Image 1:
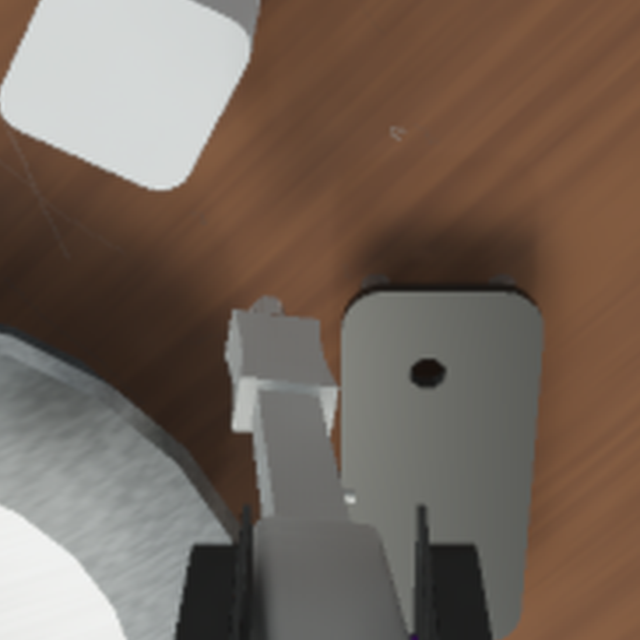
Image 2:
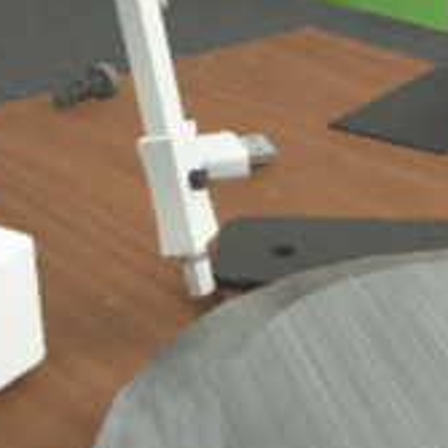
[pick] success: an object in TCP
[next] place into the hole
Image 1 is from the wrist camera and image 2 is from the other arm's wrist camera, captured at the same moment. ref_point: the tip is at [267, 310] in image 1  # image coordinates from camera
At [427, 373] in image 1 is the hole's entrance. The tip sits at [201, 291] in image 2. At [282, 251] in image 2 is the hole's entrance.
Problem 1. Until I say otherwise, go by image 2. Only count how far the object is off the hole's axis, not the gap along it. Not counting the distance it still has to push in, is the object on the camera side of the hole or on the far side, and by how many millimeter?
On the camera side, 22.8 mm.
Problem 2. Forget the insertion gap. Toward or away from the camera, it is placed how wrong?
Too much toward the camera
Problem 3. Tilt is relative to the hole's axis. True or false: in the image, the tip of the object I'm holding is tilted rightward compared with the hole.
True
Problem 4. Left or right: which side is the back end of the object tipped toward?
Left
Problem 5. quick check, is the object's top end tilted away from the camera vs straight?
yes
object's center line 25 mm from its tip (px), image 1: [280, 381]
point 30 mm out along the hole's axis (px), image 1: [441, 504]
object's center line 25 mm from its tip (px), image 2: [174, 171]
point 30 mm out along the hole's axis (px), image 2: [280, 123]
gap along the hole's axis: 3.6 mm
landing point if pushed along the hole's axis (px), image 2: [202, 307]
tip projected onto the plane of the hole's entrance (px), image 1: [268, 298]
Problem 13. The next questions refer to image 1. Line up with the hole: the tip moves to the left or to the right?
right
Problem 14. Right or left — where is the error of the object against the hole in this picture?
Left
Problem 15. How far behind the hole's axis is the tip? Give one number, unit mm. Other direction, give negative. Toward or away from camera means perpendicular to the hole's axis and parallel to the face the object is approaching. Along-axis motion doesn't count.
-14.2
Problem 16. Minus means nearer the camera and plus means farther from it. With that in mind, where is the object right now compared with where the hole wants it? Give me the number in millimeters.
-14.2 mm
